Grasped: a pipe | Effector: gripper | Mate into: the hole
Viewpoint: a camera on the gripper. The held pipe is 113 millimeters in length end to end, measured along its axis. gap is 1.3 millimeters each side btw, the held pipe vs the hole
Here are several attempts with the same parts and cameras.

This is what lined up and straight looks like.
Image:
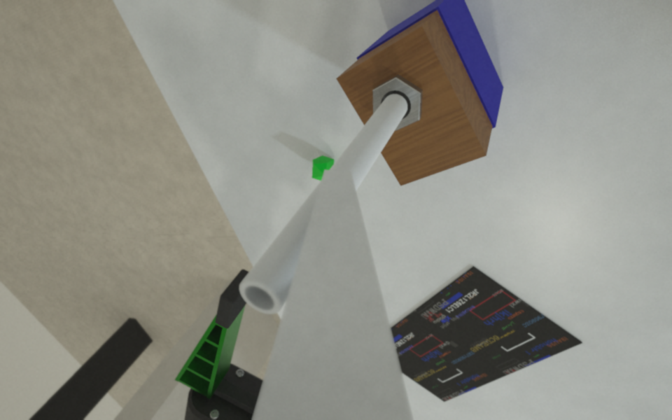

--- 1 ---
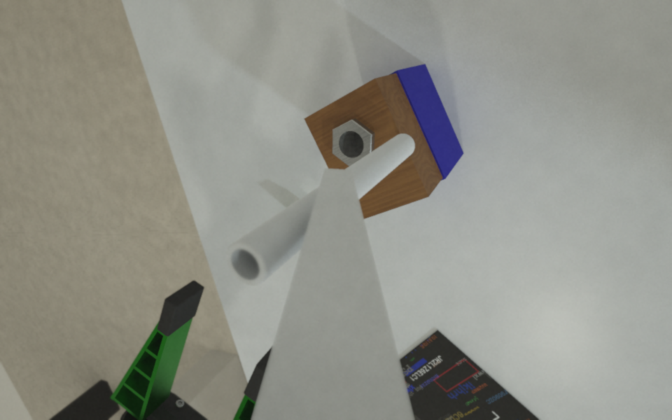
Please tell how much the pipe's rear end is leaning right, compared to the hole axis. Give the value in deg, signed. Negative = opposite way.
0
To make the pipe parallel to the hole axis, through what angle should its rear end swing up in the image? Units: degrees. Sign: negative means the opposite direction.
0
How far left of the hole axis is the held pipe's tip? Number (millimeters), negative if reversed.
-27.1
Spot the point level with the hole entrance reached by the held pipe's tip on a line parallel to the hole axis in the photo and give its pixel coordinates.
(405, 143)
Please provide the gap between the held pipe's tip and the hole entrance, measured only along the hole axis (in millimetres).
3.8 mm

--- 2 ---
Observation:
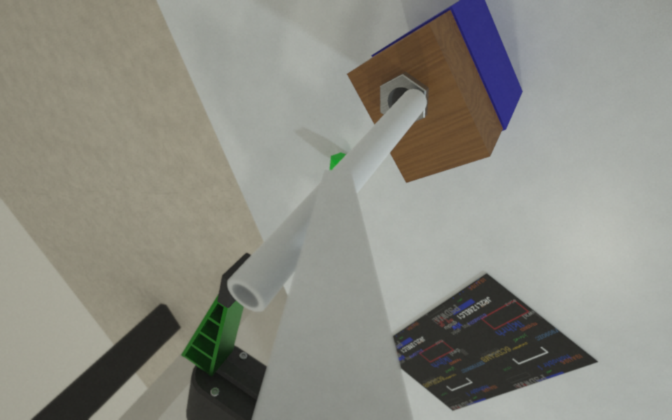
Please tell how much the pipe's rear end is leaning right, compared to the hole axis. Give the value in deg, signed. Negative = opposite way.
0
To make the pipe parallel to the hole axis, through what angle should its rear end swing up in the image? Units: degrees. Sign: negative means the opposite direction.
3
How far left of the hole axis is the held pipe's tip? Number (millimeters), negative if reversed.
-7.0
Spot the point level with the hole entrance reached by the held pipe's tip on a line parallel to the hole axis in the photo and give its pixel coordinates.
(418, 97)
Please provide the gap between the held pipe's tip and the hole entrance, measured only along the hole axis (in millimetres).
4.8 mm
